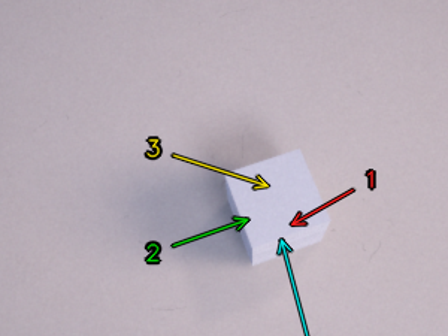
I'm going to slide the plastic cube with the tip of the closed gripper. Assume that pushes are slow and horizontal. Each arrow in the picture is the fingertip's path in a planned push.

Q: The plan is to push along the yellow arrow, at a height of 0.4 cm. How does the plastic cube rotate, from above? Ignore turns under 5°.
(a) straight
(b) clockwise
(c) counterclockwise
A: b

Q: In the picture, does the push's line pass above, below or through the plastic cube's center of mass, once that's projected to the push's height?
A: Above it

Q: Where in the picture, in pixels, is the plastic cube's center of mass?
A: (275, 209)
